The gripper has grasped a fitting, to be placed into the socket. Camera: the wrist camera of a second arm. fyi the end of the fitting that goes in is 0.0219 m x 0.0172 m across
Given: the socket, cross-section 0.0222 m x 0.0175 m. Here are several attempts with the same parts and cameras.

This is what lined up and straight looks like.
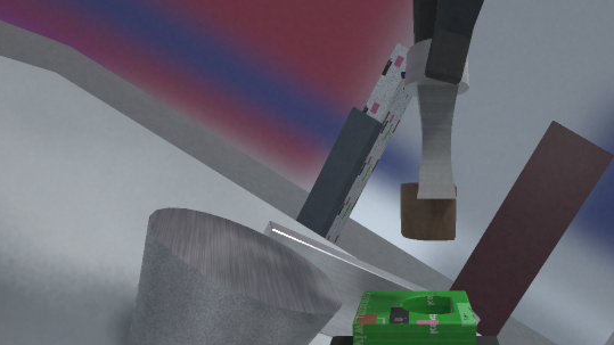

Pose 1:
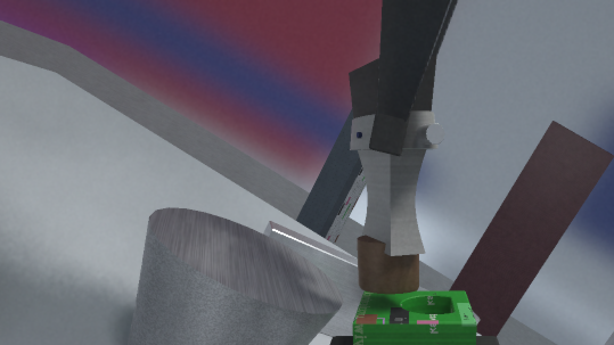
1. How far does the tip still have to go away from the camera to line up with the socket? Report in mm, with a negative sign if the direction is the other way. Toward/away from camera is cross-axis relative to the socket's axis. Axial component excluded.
0
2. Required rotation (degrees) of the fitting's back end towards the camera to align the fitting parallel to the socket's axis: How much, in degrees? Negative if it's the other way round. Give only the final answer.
1

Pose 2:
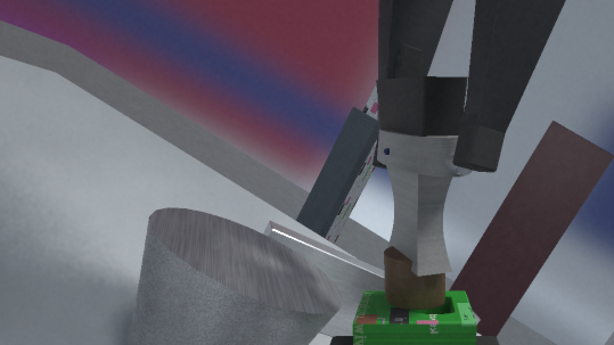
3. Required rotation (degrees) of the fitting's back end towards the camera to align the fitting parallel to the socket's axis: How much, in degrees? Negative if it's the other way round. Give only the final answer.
-5

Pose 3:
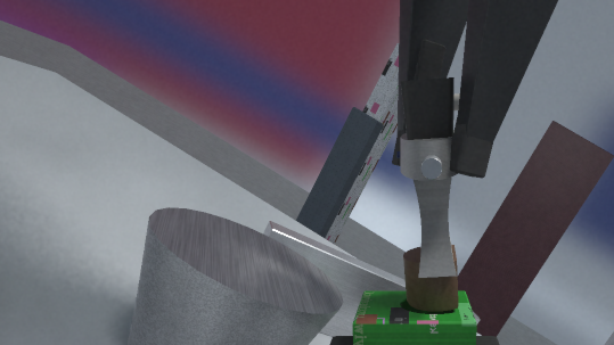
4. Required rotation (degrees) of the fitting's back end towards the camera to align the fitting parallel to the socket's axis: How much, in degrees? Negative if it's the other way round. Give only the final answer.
-5

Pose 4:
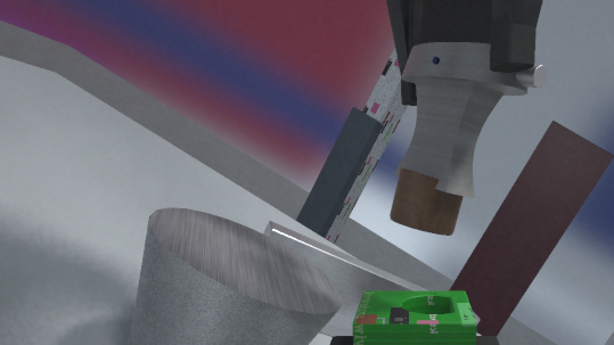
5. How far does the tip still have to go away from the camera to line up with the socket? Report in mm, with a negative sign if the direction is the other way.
-1
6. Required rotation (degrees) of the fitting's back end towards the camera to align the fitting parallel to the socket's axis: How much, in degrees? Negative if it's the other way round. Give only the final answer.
1

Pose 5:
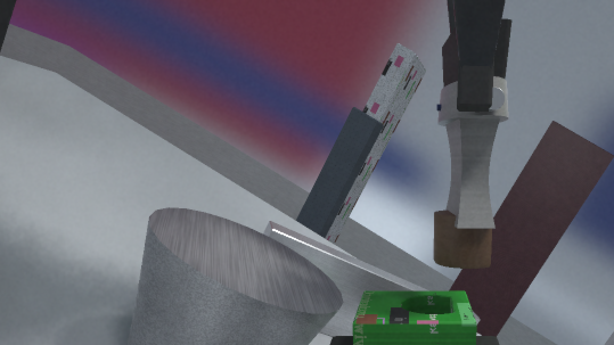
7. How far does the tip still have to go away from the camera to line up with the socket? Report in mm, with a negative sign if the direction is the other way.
-1
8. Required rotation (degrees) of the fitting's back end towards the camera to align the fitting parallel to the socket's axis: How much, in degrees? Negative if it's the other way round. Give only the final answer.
1

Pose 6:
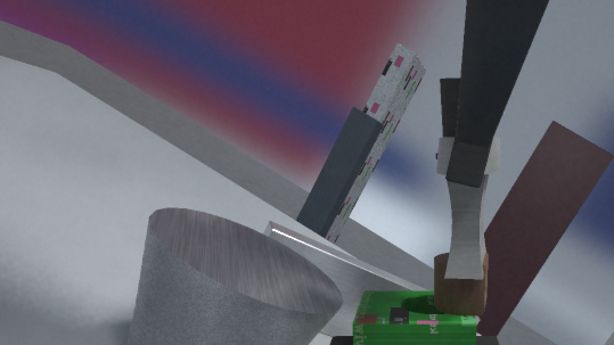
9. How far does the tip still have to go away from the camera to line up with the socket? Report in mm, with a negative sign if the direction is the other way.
3
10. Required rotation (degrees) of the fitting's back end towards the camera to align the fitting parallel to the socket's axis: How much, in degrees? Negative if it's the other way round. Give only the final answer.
-1

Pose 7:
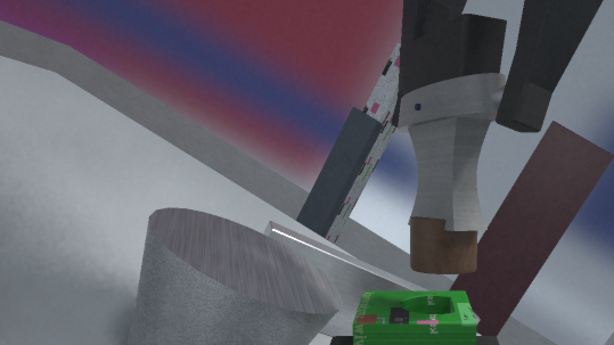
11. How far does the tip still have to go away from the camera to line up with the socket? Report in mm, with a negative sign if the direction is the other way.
7
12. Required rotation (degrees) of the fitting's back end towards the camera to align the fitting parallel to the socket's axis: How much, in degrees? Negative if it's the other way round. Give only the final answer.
4
